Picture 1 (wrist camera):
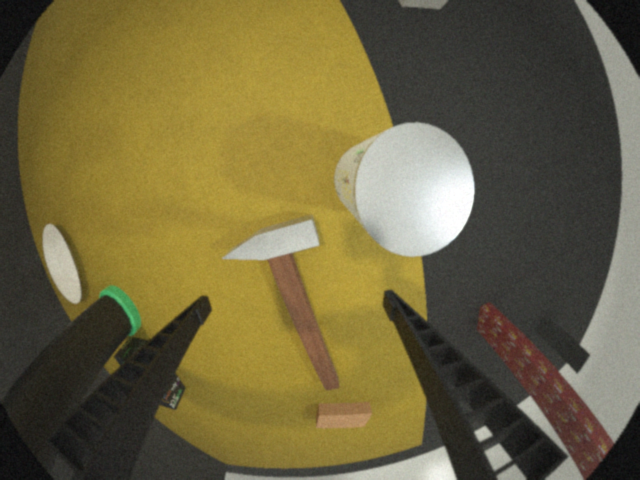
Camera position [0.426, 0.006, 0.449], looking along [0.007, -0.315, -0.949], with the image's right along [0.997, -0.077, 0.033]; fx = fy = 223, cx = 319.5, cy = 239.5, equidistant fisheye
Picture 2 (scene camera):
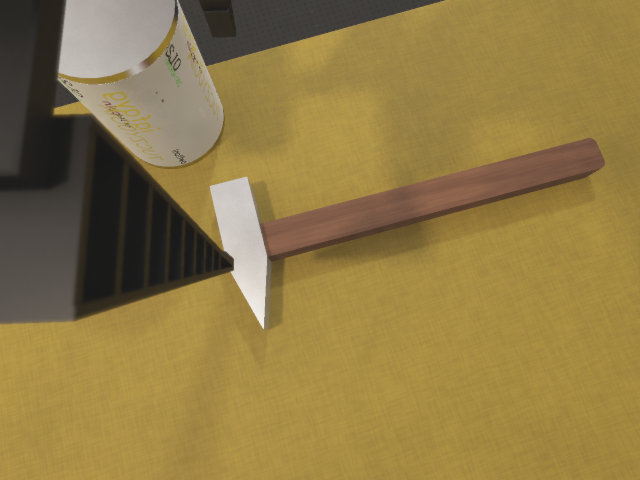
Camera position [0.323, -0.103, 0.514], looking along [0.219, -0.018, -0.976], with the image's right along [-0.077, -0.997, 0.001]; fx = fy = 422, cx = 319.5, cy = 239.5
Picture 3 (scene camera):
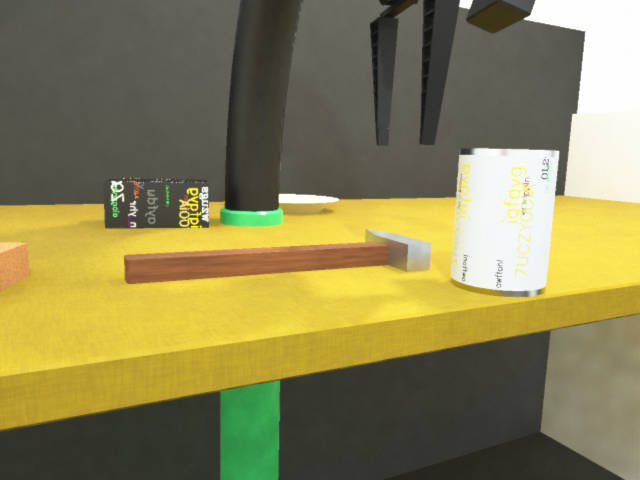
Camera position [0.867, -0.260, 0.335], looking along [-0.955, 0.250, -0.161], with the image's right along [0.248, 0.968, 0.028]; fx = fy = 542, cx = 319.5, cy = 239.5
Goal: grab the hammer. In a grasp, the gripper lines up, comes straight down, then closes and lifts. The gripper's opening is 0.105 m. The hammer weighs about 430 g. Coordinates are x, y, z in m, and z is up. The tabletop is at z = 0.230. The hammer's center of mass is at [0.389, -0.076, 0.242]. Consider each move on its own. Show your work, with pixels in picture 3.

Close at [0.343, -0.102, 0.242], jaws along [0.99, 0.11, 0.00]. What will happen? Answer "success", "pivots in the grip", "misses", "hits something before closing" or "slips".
Open fingertips: [321, 236] and [361, 253]
Their height above the table: 0.012 m
Way in: a finger hits the hammer at [356, 246].
Answer: hits something before closing

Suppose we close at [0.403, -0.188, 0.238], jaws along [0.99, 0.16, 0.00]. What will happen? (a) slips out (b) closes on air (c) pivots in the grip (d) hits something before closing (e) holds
Open fingertips: [248, 250] and [285, 274]
Their height above the table: 0.008 m
Way in: clear.
The fingers overlap it by 0.011 m from their tips.
Width at the pads: 0.021 m
Once gripped, the pads press on it head-on.
Weight: about 430 g
Center of mass: [379, 251], 0.113 m horizontally from the middle of where it's gripped
That's more twist than the pads can resist.
Answer: c

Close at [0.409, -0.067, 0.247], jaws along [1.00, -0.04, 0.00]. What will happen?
Open fingertips: [378, 240] and [418, 261]
Their height above the table: 0.017 m
Way in: a finger hits the hammer at [374, 232].
Answer: A finger hits the hammer on the way in.
